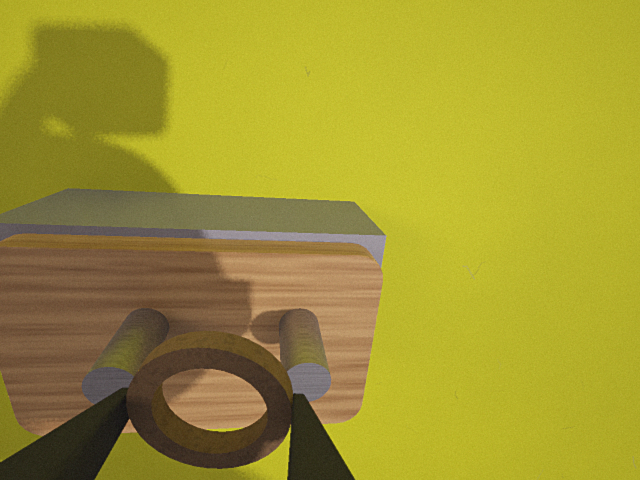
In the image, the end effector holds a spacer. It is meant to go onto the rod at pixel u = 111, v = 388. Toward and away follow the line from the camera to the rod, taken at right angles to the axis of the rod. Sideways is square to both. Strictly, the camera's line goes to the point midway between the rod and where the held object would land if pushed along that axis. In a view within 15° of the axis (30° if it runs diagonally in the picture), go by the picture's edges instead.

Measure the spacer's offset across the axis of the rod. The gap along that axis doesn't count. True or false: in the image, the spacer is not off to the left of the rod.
True

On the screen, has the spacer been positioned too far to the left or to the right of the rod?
It has been positioned too far to the right.

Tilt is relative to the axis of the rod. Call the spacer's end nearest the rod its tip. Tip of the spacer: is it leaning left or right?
Right.

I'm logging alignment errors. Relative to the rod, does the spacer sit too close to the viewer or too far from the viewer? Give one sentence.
It sits too close to the viewer.

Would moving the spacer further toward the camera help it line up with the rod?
No

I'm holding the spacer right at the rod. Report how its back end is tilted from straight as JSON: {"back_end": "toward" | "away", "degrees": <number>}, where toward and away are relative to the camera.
{"back_end": "away", "degrees": 3}
